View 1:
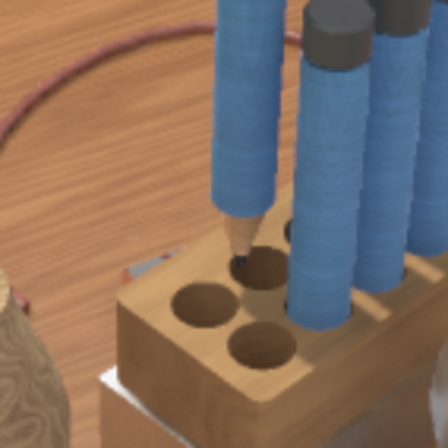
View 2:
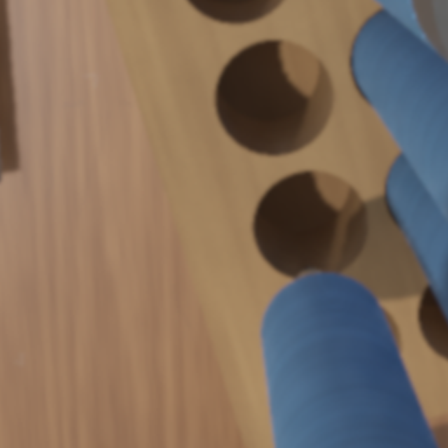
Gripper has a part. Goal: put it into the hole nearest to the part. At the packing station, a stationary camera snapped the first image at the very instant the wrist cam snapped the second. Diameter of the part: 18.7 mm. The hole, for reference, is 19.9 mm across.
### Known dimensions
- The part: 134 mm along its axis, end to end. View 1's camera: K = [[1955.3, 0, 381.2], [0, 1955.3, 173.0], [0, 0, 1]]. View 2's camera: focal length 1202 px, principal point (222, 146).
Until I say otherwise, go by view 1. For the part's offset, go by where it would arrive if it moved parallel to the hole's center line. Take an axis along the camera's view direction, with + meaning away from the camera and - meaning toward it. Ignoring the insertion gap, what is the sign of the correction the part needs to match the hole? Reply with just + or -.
+
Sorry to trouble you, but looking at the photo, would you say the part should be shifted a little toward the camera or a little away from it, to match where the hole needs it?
away
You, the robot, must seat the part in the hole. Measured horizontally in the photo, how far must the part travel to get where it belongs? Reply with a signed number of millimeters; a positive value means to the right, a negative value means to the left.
+6.5 mm
